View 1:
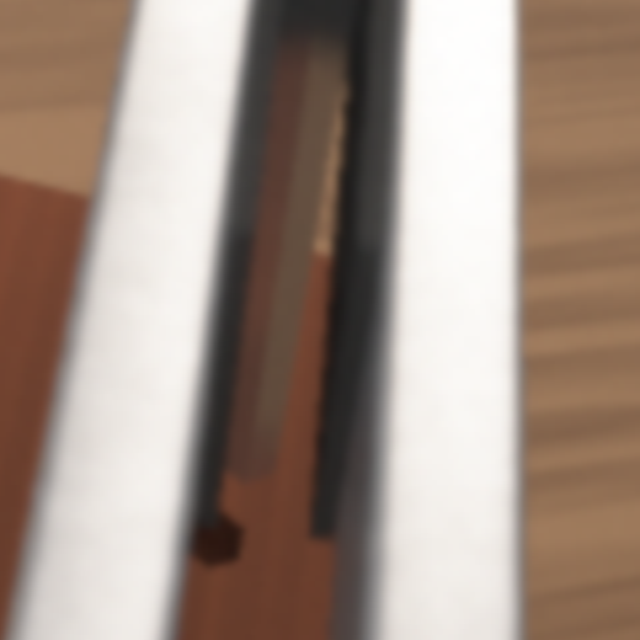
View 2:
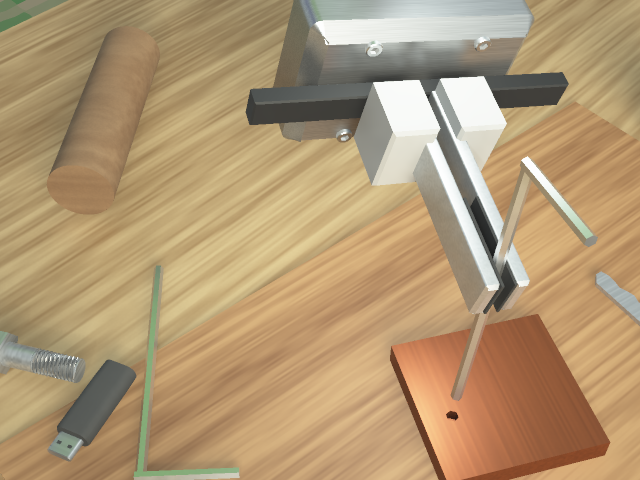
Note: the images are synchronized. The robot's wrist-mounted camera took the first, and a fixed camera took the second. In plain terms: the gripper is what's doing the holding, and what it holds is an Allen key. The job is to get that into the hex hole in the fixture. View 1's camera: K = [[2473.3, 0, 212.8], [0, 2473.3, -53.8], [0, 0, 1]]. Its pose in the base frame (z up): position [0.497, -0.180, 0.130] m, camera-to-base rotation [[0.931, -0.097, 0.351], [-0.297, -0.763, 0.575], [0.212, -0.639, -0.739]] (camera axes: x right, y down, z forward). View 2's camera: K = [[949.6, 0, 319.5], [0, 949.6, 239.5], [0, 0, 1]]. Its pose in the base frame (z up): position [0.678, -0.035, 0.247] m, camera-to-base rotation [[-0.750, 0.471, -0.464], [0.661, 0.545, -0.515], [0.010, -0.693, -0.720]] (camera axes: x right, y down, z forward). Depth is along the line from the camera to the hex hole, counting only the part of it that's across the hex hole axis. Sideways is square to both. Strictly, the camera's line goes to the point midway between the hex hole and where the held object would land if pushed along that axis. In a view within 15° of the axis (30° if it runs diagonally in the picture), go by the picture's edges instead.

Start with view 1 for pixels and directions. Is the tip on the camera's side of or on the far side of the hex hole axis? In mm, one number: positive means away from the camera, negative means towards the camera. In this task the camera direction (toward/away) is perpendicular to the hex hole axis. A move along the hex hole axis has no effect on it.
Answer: -0.2

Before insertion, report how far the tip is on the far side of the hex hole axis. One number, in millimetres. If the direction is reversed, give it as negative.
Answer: -0.2

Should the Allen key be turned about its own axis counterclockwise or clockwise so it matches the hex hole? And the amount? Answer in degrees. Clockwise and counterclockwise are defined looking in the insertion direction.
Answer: 2° clockwise

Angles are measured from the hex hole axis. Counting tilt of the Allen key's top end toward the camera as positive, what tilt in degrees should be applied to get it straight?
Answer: -7°

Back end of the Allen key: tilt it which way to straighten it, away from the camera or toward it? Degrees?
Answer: Away from the camera, 7°

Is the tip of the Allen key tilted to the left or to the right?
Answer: The tip is tilted to the right.

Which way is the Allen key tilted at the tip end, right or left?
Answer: Right

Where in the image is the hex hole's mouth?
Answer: (212, 537)

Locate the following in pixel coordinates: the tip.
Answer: (248, 457)

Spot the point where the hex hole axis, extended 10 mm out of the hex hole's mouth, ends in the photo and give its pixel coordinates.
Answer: (253, 449)

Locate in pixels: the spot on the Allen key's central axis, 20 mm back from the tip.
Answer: (276, 270)

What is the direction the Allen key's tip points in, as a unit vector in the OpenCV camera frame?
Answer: [-0.05, 0.60, 0.80]

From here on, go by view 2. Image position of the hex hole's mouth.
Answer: (452, 416)

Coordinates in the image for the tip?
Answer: (455, 397)

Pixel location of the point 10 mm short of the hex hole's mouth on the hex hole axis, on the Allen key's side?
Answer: (456, 396)

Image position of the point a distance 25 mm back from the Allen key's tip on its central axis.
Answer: (475, 335)

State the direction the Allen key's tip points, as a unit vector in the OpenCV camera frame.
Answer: [-0.13, 0.78, 0.62]

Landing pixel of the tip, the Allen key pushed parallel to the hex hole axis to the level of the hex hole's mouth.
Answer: (452, 415)

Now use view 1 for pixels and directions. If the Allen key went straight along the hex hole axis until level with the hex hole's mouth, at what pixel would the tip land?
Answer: (210, 540)
